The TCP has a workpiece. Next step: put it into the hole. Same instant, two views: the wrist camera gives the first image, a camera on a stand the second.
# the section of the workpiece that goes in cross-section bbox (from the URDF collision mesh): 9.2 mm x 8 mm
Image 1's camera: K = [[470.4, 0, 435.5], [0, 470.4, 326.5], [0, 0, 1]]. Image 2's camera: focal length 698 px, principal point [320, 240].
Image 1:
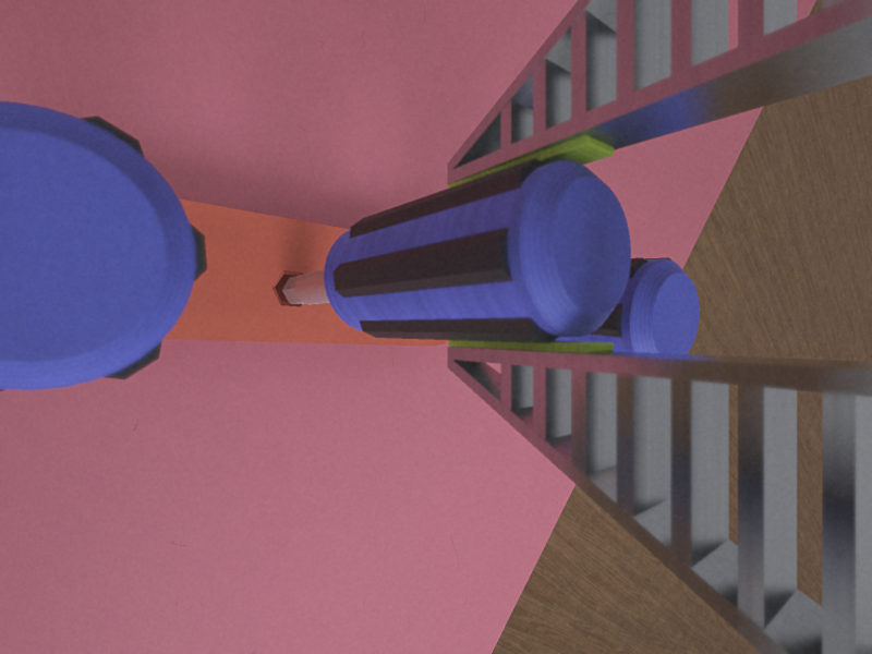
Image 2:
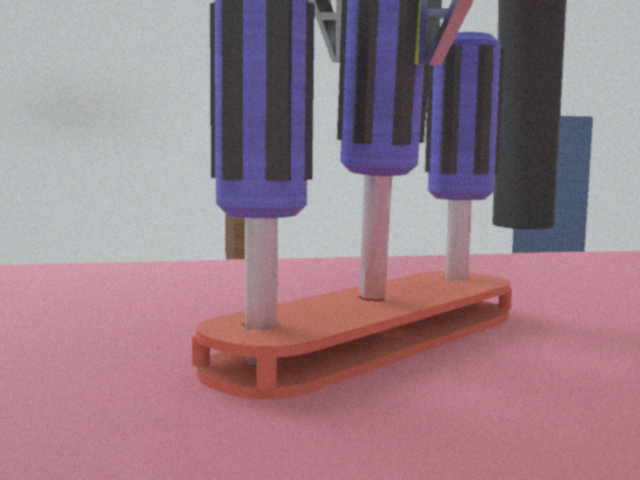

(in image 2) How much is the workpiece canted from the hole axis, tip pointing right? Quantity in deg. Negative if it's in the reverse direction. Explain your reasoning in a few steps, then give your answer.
Tip at [372, 296]
50 mm back along its center line: [379, 148]
If it were straight, that would be at [375, 147]
The difference has a component of 4.1 px right
At about 3.08 px/mm, that's 4.1 / 3.08 = 1.3 mm
Its tail end leans asin(1.3 / 50) = 1° that way, so its tip points left
Answer: -1

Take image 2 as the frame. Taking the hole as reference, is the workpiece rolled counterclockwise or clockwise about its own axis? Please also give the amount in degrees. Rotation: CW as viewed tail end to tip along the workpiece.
counterclockwise, 2°
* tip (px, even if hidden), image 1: [295, 290]
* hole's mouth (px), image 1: [292, 288]
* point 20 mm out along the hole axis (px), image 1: [315, 289]
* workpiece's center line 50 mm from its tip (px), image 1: [384, 277]
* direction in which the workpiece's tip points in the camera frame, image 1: [-0.63, 0.00, 0.77]
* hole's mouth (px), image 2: [375, 297]
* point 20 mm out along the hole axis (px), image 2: [376, 239]
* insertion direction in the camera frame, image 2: [-0.01, 0.99, 0.13]
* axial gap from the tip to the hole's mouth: 0.6 mm
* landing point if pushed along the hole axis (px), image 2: [371, 298]
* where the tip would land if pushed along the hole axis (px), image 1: [295, 290]
